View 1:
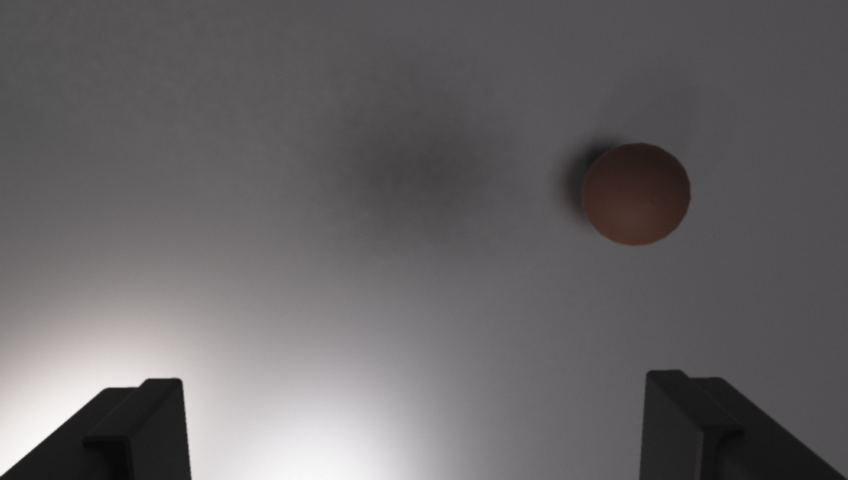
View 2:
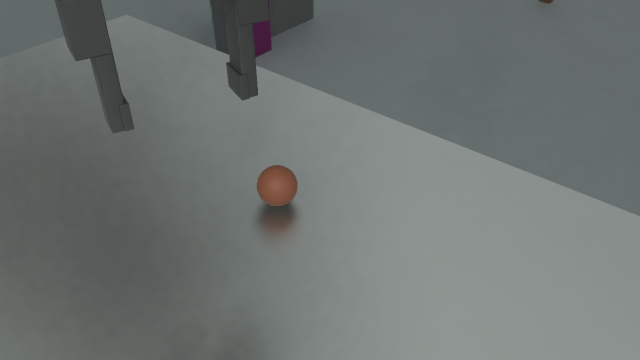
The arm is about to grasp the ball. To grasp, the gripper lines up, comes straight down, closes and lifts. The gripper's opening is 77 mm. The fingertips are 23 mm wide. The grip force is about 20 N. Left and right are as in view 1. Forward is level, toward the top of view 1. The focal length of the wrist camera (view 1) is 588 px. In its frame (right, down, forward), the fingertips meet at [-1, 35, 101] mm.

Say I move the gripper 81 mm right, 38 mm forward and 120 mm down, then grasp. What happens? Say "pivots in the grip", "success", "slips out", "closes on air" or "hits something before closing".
success
